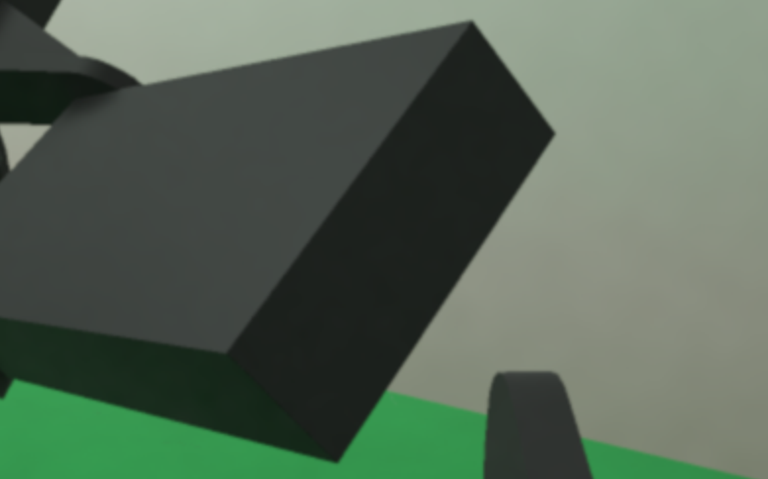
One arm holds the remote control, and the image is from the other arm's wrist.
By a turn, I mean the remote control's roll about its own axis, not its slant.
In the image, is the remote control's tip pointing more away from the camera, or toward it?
toward

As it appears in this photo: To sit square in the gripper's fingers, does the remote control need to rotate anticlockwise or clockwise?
anticlockwise
